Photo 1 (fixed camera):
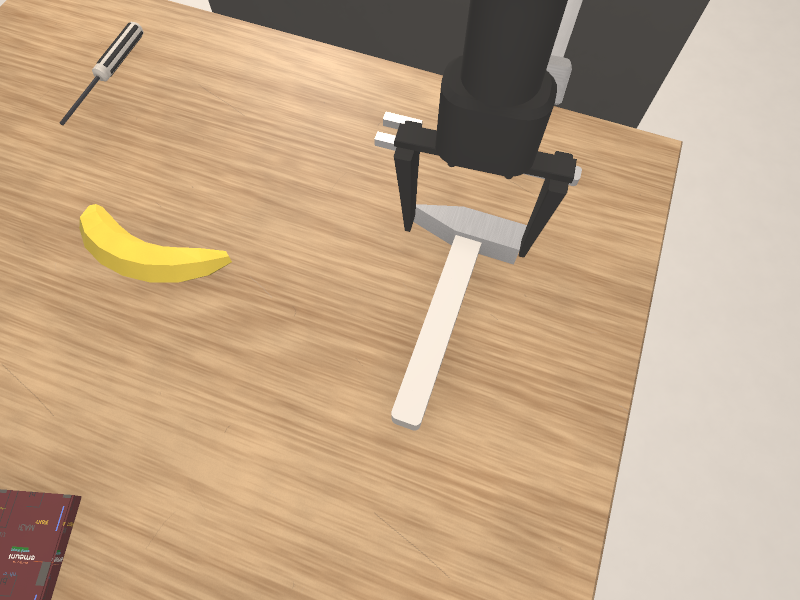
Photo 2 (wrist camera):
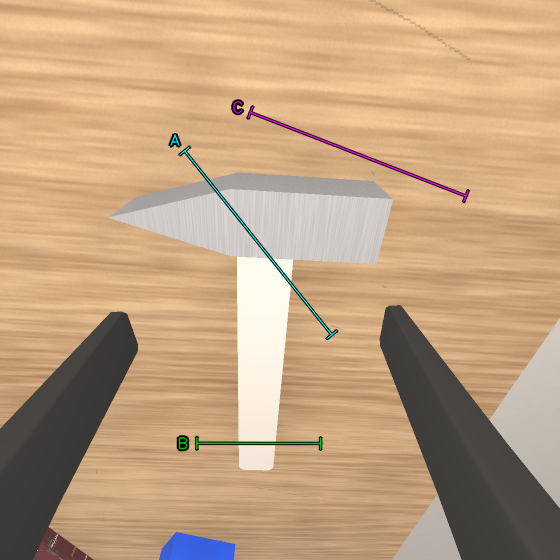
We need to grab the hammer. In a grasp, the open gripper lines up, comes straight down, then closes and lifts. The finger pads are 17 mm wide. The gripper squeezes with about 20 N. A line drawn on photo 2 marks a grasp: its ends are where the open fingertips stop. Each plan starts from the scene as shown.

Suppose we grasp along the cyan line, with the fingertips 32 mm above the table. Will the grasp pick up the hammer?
No.

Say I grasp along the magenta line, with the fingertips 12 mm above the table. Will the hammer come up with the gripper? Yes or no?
No
